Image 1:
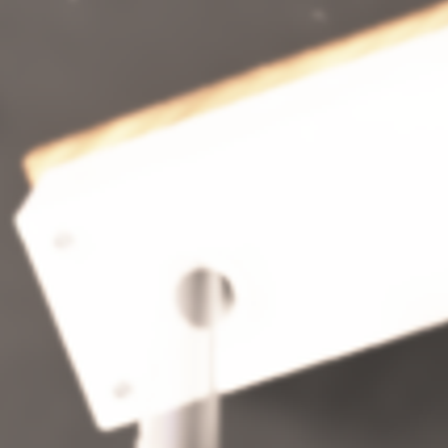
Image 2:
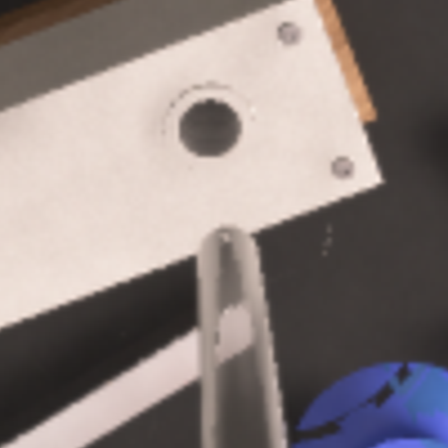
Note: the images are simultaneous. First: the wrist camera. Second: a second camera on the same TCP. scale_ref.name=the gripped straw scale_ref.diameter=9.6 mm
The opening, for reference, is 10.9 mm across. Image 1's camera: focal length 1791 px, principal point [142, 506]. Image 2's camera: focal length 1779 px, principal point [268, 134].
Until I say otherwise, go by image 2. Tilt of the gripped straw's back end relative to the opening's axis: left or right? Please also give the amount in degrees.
left, 1 degree
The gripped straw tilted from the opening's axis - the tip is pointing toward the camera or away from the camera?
away
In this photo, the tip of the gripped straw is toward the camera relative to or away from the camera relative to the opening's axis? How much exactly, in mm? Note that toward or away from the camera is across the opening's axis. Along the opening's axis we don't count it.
away, 10.5 mm
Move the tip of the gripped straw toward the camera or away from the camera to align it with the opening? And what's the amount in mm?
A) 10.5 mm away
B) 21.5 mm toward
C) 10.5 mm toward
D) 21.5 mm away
C
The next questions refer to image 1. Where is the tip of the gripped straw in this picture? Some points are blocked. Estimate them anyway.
[187, 282]
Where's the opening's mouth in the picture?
[204, 298]
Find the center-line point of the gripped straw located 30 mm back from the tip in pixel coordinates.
[181, 393]
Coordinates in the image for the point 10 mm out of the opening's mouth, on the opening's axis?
[200, 317]
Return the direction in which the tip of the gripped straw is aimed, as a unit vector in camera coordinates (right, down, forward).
[0.04, -0.59, 0.81]
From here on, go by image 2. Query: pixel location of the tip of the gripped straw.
[227, 255]
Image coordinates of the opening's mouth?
[209, 128]
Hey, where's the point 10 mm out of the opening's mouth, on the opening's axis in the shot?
[213, 152]
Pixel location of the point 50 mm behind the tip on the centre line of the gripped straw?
[236, 354]
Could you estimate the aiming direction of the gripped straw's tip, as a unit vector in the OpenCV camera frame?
[-0.04, -0.20, 0.98]
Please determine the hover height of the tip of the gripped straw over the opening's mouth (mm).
26.6 mm
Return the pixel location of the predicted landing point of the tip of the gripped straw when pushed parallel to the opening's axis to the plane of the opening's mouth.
[216, 184]
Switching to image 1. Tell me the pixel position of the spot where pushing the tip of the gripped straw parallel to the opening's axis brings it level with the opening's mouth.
[198, 235]
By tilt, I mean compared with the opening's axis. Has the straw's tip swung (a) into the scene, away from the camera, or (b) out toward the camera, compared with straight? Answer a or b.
b
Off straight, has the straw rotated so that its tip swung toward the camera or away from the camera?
Toward the camera
